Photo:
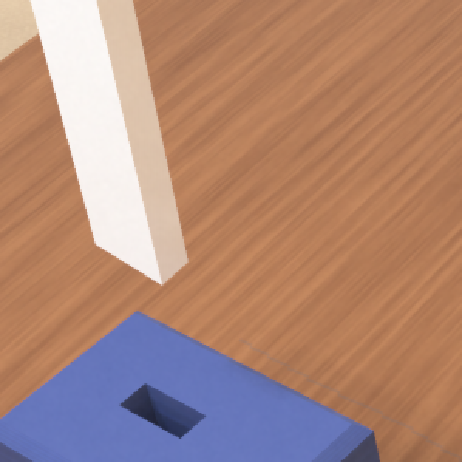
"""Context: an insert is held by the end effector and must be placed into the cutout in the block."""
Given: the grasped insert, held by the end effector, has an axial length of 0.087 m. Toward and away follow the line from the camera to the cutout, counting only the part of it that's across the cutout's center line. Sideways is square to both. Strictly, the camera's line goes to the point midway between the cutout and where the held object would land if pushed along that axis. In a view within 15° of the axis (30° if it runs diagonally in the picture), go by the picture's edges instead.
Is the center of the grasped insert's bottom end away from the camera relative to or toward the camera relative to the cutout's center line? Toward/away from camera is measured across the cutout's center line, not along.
away
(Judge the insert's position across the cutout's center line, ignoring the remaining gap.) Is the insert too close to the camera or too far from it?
Too far
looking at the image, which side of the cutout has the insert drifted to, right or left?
right
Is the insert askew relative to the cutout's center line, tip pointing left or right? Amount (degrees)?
left, 1.7 degrees
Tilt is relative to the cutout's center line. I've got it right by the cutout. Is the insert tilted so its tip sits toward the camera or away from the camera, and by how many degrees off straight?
Tip away from the camera, 9.9°
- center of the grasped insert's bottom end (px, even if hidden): [142, 257]
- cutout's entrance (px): [162, 410]
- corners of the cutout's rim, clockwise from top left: [118, 405], [145, 383], [206, 415], [180, 438]
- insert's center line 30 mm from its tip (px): [94, 58]
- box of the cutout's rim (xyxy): [118, 383, 206, 438]
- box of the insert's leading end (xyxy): [105, 232, 180, 282]
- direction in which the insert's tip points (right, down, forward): [-0.01, 0.64, 0.77]
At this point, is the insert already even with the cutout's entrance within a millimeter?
no
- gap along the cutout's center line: 20.7 mm
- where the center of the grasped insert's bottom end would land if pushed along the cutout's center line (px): [181, 390]
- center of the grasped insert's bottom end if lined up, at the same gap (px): [121, 277]
